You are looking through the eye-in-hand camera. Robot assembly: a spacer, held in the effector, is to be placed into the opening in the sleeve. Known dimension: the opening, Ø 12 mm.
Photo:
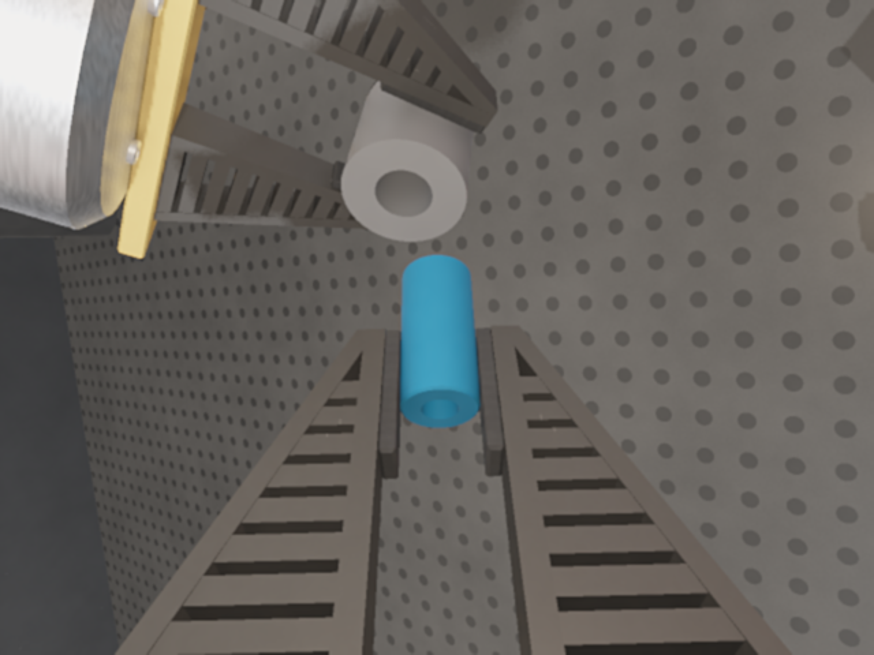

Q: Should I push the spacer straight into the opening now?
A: No. Swing the spacer's tail end 7° to the left, pivoting on its leading end. Shift the spacer 8.8 mm to the left and 5.8 mm further from the camera. Then push it straight in.
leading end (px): (436, 279)
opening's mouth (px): (403, 194)
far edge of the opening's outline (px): (400, 216)
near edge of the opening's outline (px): (406, 170)
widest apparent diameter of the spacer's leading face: 68 px
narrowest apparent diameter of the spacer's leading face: 46 px
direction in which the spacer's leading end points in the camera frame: [-0.02, -0.79, 0.61]
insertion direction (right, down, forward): [0.10, -0.77, 0.64]
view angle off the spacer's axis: 48°
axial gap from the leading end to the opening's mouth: 27.8 mm
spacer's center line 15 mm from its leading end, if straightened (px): (427, 348)
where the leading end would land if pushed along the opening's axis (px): (450, 179)
